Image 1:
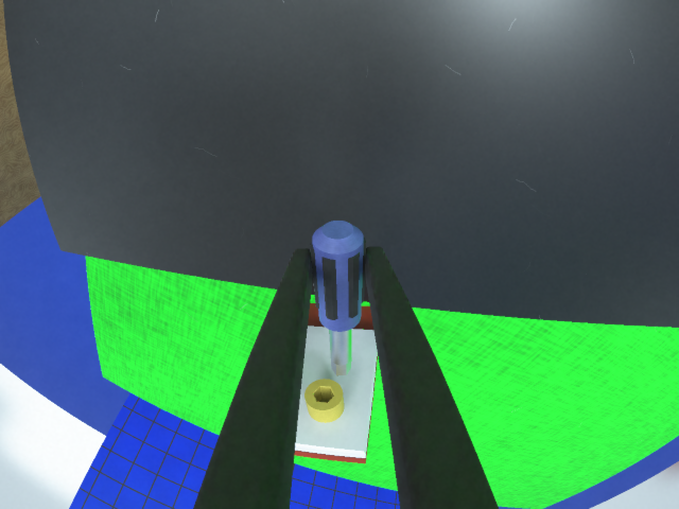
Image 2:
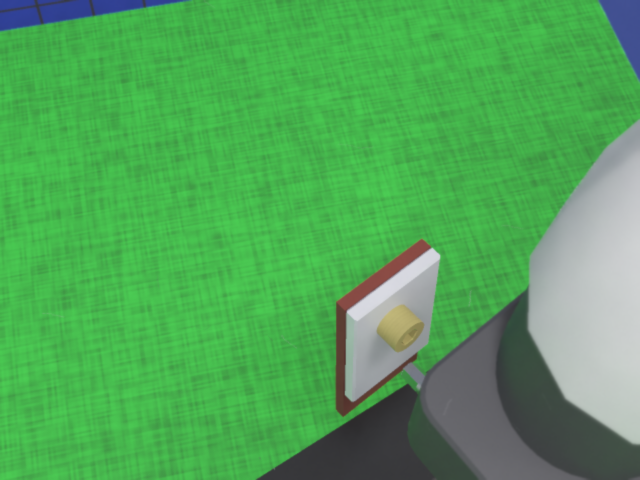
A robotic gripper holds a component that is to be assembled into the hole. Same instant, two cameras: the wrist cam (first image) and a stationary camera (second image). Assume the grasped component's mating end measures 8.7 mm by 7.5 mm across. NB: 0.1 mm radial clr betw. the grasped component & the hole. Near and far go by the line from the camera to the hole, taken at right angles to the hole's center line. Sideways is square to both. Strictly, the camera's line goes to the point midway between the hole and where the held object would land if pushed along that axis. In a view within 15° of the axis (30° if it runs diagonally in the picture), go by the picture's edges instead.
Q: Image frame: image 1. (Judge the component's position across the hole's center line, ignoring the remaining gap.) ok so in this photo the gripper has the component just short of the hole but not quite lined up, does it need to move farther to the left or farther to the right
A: farther to the left
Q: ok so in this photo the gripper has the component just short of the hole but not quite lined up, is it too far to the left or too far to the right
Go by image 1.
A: too far to the right
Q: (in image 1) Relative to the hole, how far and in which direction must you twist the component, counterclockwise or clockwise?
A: Twist it 9° clockwise.
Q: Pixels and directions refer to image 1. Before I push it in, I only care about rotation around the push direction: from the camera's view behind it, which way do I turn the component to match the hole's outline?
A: Clockwise
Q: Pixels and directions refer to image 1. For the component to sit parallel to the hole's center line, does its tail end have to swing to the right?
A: No
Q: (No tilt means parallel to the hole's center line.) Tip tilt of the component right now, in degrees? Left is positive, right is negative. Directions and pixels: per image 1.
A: +2°
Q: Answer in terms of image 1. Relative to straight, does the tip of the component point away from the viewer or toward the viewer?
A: away
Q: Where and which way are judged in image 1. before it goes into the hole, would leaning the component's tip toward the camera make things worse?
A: no
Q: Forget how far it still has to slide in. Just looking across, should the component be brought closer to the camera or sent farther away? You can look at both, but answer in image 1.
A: closer
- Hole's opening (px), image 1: (323, 394)
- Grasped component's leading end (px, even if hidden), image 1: (341, 368)
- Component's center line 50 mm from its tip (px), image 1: (339, 290)
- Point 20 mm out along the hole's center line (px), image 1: (319, 367)
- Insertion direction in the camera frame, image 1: [0.07, 0.83, 0.55]
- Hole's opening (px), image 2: (409, 337)
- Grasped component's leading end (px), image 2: (407, 368)
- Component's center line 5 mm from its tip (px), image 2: (415, 376)
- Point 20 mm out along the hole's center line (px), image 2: (442, 369)
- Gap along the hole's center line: 6.9 mm
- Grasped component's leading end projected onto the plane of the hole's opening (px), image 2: (396, 357)
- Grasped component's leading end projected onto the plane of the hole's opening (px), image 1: (342, 377)
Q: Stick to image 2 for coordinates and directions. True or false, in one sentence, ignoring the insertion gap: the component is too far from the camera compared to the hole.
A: True, it is too far from the camera.
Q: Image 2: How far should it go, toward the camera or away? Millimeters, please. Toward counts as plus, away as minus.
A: +6.4 mm
